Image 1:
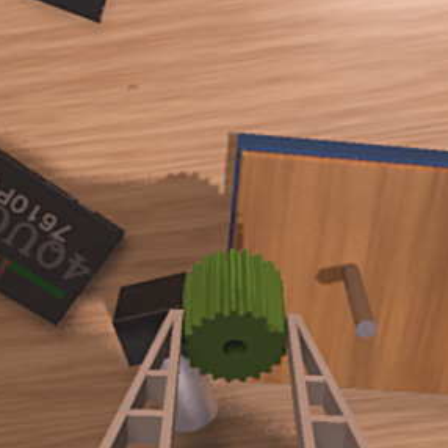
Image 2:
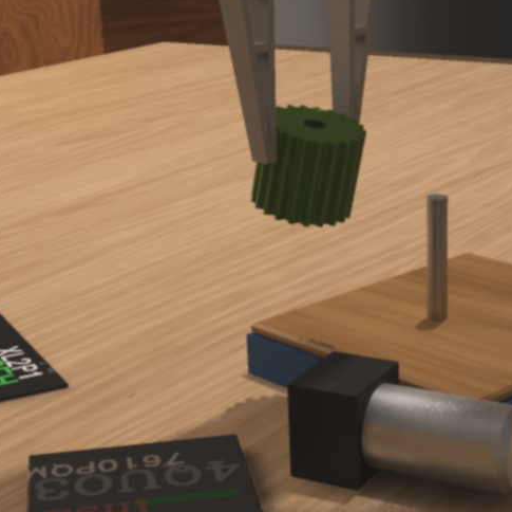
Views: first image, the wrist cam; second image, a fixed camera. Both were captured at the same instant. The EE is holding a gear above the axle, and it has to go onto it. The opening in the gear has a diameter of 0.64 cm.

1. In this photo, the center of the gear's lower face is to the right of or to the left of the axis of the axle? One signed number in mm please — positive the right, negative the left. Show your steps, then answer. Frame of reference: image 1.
Leading end at x=233, y=286, axle at x=366, y=329
Gap along the axis ≈ 3.5 mm
Pushed straight on, it lands at x=233, y=280
Its miss has a component of 123.8 px to the left
Scale that way ≈ 3.48 px/mm
Offset = 123.8 / 3.48 = 35.6 mm
Answer: -35.6
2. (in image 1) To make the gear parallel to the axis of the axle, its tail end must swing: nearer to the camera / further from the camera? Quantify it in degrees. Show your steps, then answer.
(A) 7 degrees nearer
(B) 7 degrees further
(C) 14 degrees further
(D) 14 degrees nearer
Leading end at x=233, y=286
20 mm back along its center line: x=234, y=338
If it were straight, that would be at x=233, y=323
The difference has a component of 16.1 px further from the camera
At about 3.3 px/mm, that's 16.1 / 3.3 = 4.9 mm
Its tail end leans asin(4.9 / 20) = 14° that way, so its leading end points nearer to the camera
Answer: D
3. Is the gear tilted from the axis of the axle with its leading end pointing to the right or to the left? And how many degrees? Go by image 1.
right, 2 degrees
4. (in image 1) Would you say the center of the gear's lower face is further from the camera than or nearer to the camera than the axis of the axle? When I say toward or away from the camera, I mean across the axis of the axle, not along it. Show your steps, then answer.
Image 1: leading end at x=233, y=286, axle at x=366, y=329
Image 2: leading end at x=301, y=204, axle at x=437, y=196
Let g be the gap along the axis, d the offset away from image 1's camera, and s the offset to the right in image 1
s ≈ -35.5 mm
In image 1 it looks -21.3 mm out along the axis: 0.55 g + 0.83 d + 0.11 s = -21.3
In image 2 it looks -2.0 mm out along the axis: 0.97 g - 0.11 d + 0.22 s = -2.0
Solving: g = 3.4 mm, d = -23.2 mm
Answer: nearer
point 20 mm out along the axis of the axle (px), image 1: x=376, y=367
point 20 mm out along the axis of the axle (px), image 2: x=437, y=127
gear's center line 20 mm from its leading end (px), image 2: x=313, y=136
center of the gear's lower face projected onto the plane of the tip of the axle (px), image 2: x=301, y=217
